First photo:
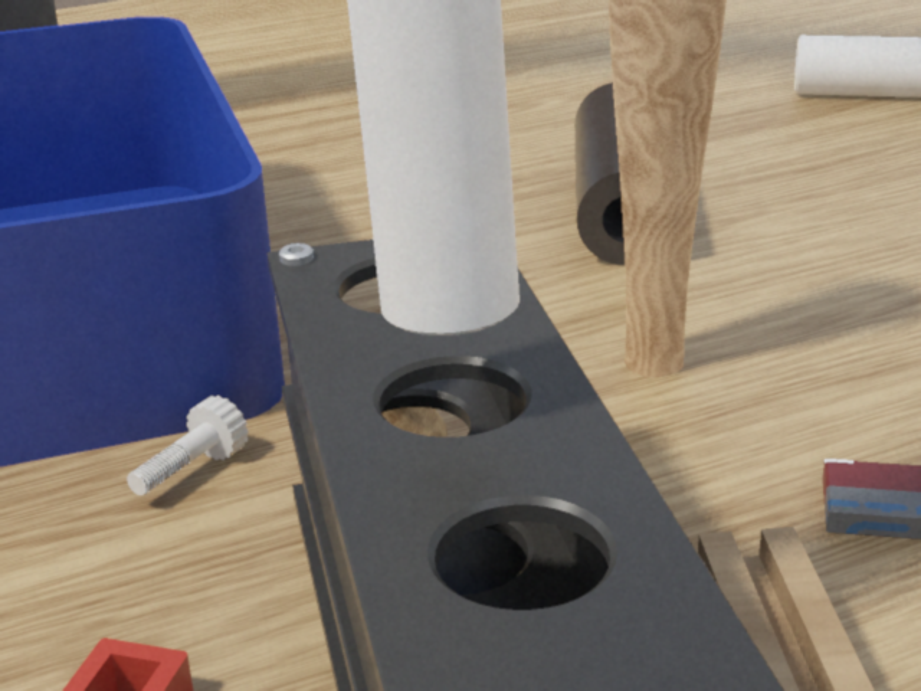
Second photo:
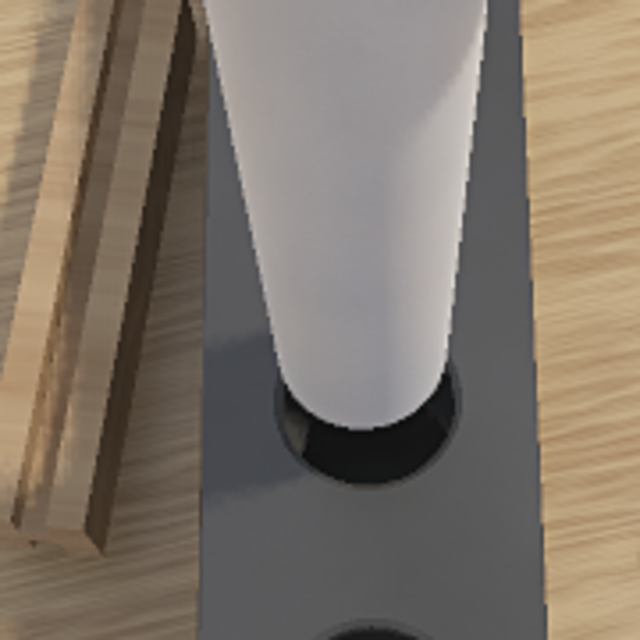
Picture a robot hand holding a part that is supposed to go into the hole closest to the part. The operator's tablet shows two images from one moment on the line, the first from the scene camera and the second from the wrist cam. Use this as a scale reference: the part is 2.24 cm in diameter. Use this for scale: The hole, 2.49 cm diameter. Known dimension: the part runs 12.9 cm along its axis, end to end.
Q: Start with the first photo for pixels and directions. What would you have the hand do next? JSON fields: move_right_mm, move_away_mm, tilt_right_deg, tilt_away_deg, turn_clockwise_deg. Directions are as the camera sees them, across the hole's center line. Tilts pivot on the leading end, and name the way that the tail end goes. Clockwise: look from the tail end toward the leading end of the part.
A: {"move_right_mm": -0.3, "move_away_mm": 1.4, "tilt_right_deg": 2, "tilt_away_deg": -3, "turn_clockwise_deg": 0}
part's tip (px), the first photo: (450, 308)
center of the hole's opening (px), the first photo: (452, 394)
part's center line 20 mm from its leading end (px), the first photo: (440, 192)
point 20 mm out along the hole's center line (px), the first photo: (447, 288)
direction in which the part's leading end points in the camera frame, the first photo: [0.08, 0.90, 0.43]
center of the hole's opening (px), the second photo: (367, 399)
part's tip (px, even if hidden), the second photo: (362, 348)
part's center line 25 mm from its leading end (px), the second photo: (359, 287)
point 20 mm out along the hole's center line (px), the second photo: (361, 350)
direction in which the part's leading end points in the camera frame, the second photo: [0.00, 0.25, 0.97]
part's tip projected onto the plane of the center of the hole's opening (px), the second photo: (367, 390)
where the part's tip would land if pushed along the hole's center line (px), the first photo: (454, 398)

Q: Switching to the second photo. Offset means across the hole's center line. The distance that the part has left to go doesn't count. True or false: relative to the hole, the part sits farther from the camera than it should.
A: True

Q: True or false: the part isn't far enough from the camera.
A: False
